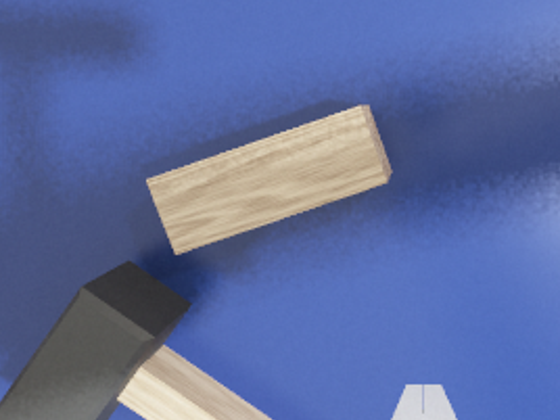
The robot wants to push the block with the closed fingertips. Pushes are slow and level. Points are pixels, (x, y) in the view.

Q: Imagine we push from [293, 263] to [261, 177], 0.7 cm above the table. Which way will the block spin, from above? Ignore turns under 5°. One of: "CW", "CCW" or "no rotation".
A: CW
